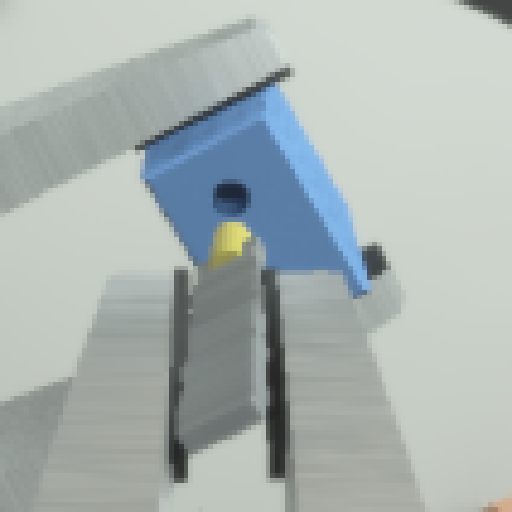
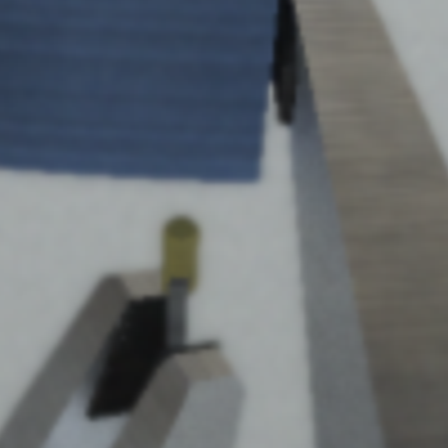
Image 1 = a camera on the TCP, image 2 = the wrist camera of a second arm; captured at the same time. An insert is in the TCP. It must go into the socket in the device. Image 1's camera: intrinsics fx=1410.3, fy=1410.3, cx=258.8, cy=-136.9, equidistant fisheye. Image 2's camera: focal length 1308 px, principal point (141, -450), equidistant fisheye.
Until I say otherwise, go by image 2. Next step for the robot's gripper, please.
It's lined up and straight, so guide it straight in.
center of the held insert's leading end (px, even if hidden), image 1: (232, 239)
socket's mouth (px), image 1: (230, 198)
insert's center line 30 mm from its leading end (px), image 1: (223, 380)
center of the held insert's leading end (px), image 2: (181, 226)
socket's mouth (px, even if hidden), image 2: (186, 132)
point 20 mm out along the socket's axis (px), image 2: (178, 282)
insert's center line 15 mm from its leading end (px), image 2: (177, 330)
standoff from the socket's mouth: 12 mm
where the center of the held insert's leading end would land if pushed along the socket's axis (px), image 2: (186, 132)
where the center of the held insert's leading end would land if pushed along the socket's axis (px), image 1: (231, 198)
